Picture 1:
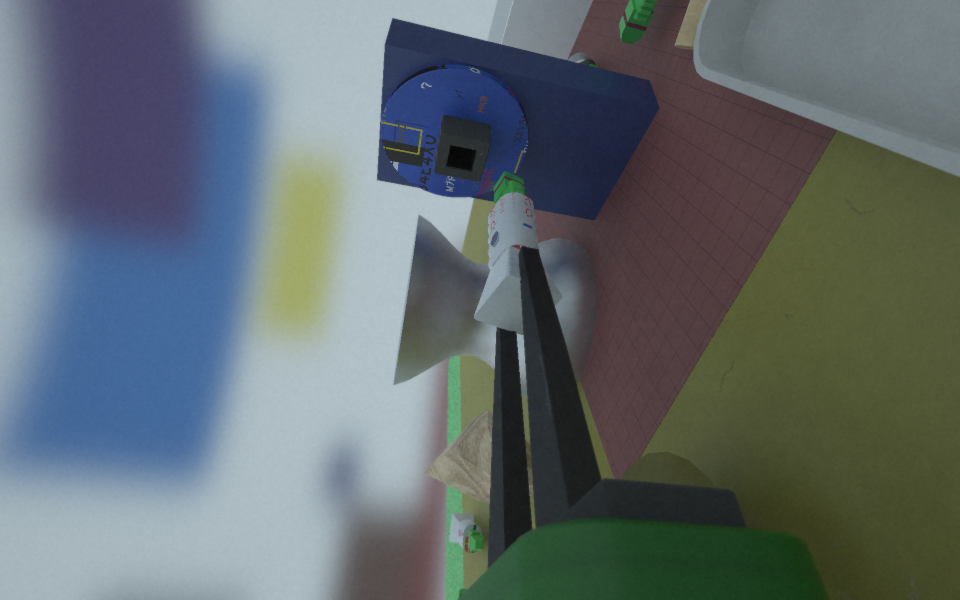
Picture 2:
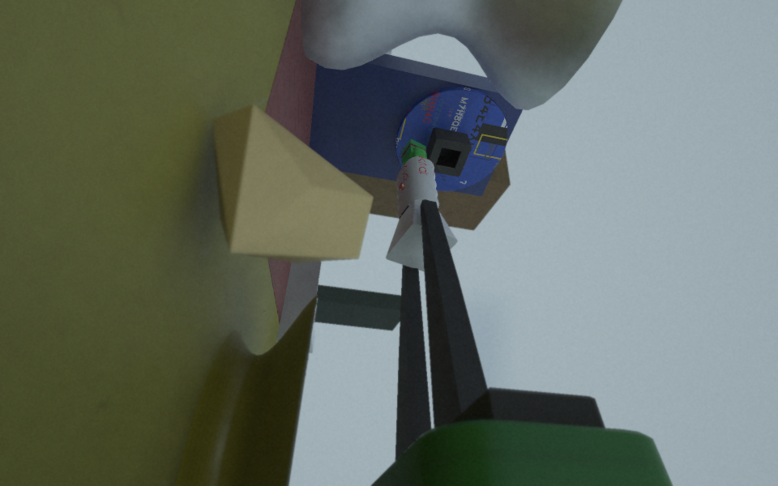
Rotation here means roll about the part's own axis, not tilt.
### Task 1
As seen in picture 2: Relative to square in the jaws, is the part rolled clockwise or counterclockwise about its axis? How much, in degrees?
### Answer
clockwise, 15°
